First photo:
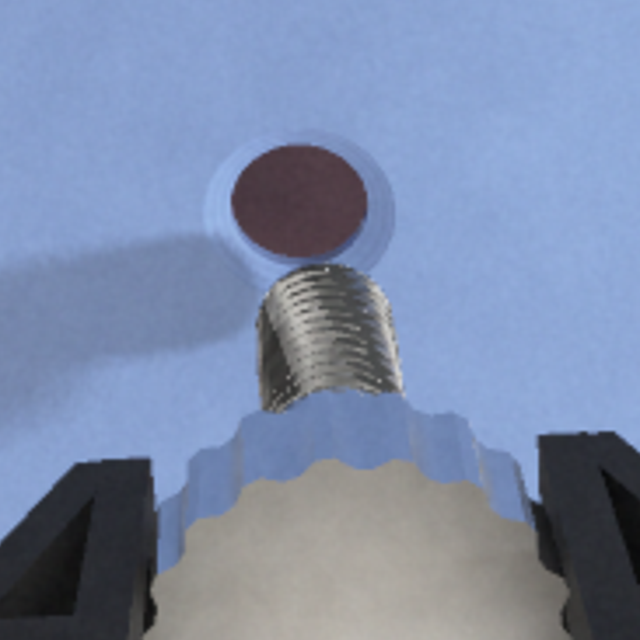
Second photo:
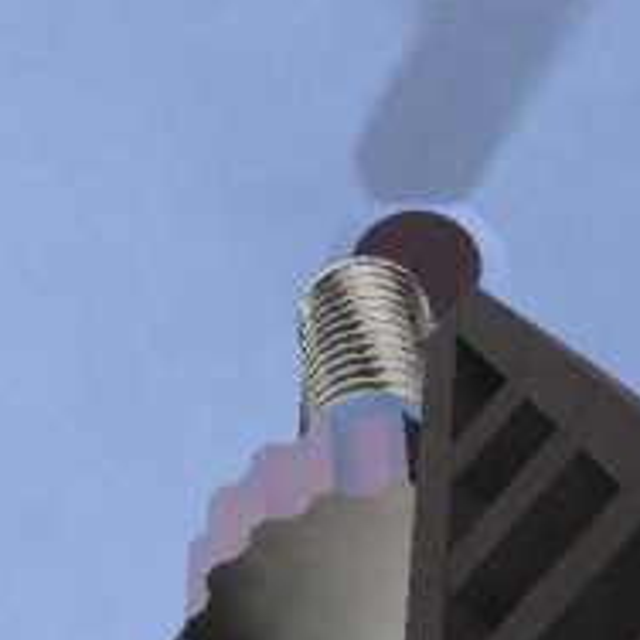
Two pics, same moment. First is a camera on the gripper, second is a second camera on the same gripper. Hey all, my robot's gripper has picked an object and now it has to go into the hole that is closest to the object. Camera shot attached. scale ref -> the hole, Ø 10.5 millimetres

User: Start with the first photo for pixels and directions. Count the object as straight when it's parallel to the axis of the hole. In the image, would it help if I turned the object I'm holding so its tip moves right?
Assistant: Yes

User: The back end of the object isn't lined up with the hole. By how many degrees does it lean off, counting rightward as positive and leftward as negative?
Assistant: +2°

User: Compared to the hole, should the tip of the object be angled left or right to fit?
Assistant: Right.

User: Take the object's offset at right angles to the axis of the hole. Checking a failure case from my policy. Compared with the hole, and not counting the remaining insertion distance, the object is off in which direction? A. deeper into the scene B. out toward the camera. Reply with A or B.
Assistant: A

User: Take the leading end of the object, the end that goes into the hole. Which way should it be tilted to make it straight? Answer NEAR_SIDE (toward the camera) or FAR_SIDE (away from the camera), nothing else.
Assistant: NEAR_SIDE

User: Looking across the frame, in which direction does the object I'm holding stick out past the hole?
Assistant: To the right.

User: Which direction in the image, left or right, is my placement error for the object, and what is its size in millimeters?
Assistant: Right, 1.6 mm

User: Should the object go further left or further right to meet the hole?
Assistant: left
